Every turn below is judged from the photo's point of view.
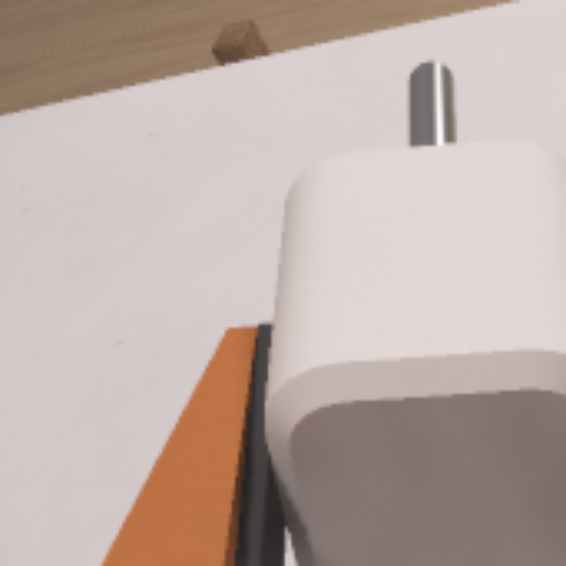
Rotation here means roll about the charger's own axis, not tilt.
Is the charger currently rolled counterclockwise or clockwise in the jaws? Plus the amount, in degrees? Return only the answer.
3° counterclockwise
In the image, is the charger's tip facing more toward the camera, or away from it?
Away
